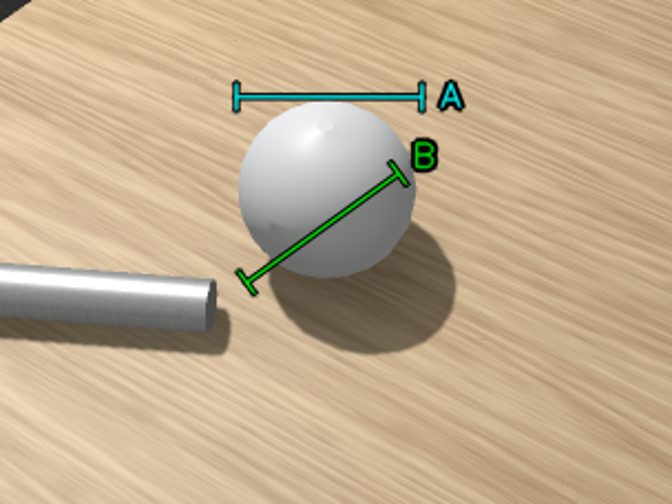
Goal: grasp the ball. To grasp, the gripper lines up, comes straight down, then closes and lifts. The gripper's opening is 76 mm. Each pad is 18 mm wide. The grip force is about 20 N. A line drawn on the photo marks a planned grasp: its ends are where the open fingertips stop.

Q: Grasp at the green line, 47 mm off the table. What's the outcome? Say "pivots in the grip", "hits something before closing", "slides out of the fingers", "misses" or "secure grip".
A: hits something before closing
